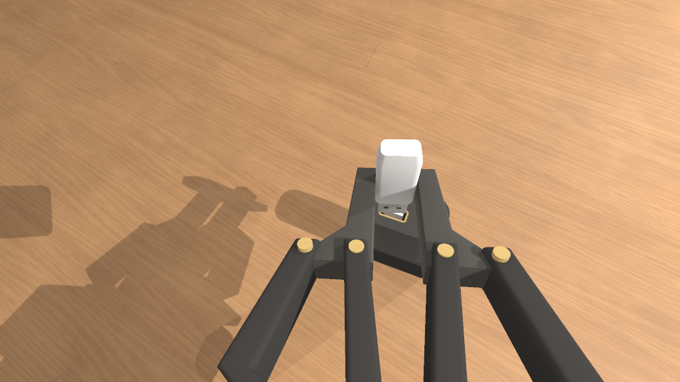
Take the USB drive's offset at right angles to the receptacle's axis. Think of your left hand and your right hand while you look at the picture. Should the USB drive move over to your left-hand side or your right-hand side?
It should move over to the right-hand side.
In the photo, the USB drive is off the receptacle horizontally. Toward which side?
The left side
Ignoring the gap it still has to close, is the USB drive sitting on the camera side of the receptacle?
Yes
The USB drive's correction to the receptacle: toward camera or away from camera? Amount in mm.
Away from camera, 6.9 mm.
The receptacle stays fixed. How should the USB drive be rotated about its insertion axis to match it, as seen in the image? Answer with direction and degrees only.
clockwise 18 degrees
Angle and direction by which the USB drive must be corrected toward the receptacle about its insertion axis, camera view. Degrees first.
18° clockwise
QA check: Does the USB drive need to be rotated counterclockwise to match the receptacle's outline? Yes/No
No
